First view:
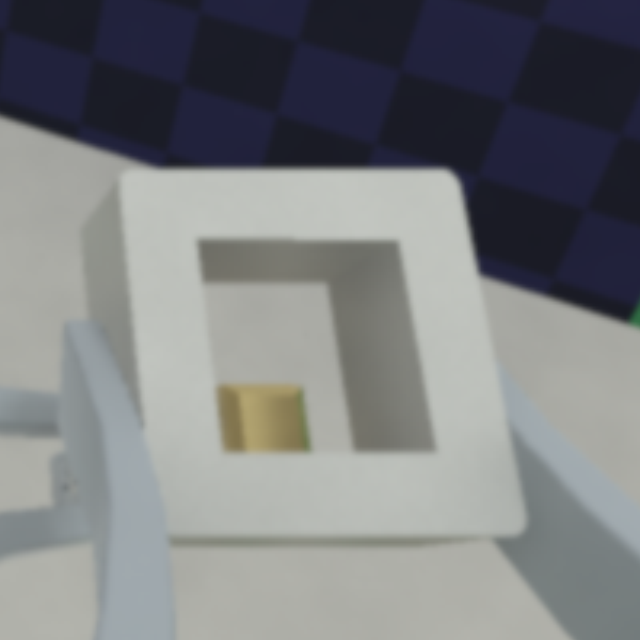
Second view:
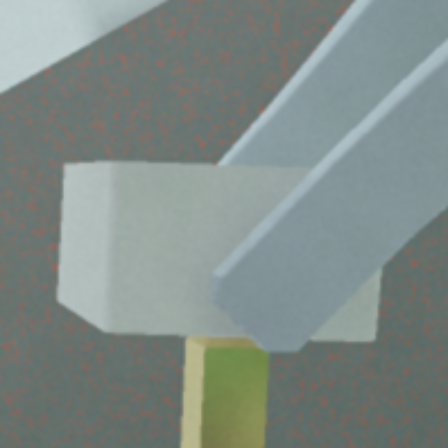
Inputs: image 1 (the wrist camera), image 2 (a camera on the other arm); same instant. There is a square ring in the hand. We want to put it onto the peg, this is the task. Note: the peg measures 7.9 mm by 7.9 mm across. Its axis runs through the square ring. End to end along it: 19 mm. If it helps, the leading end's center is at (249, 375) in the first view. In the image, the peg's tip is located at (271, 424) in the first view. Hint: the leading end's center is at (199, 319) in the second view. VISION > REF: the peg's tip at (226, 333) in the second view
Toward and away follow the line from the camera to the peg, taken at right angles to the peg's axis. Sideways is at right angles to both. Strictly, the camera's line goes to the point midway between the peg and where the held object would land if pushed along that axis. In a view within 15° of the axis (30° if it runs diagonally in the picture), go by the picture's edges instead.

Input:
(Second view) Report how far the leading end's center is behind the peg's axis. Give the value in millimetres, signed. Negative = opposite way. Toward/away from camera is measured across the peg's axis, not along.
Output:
-3.4

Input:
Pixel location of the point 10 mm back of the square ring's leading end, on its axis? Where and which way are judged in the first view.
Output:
(281, 359)

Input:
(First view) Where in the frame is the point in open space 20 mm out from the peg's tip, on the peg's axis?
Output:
(347, 392)

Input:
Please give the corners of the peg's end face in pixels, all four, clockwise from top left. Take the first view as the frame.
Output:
(239, 394), (296, 395), (304, 455), (246, 454)

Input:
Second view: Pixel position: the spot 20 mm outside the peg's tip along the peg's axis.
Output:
(234, 174)

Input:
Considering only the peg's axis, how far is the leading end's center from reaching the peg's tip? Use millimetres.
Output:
2.0 mm

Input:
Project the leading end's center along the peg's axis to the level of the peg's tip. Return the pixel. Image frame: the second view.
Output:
(198, 335)

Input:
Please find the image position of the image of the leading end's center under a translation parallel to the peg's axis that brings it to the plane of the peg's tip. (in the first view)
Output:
(243, 379)

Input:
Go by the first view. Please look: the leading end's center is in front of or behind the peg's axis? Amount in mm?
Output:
0.3 mm in front
